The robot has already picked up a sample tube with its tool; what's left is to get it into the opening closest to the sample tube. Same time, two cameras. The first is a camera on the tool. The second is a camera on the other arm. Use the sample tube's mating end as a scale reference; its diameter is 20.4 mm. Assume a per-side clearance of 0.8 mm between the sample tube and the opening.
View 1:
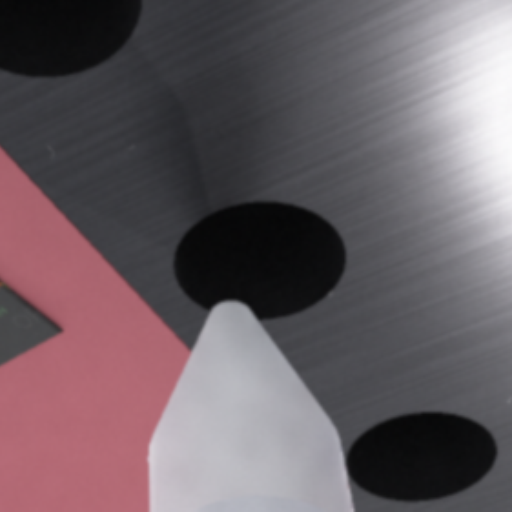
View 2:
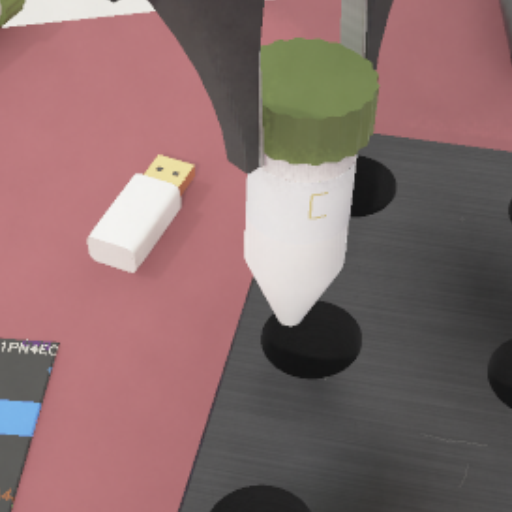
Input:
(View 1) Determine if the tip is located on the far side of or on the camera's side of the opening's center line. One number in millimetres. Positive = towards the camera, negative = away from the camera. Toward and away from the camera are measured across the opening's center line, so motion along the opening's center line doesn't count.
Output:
-2.0
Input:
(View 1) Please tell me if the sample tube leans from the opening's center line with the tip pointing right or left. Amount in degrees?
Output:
0°
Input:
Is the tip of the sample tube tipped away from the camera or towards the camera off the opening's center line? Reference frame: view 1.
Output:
Away
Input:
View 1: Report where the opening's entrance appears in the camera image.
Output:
(259, 263)
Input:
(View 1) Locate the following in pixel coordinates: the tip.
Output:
(230, 316)
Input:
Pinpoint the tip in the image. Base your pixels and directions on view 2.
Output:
(289, 317)
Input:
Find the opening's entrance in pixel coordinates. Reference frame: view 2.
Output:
(311, 338)
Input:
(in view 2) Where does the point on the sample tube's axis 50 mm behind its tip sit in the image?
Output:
(304, 127)
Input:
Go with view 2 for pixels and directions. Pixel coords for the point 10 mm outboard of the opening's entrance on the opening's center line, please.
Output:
(311, 307)
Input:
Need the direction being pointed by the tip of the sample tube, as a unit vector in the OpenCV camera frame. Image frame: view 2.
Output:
[-0.05, 0.74, 0.67]
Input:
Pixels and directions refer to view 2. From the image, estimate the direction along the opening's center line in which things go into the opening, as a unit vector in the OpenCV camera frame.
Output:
[0.02, 0.69, 0.73]
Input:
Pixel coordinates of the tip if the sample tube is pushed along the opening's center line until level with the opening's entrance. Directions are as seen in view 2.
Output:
(289, 334)
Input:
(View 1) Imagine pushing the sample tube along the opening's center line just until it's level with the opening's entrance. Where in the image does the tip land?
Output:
(226, 277)
